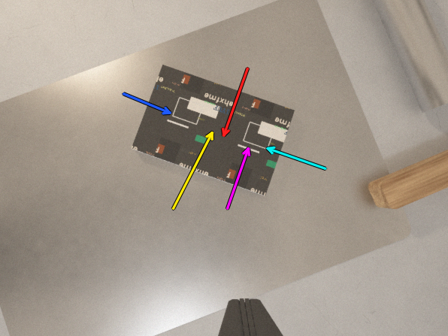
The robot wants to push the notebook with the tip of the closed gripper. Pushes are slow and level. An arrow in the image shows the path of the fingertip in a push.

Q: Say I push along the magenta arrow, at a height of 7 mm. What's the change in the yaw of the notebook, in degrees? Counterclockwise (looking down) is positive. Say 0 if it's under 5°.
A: 22
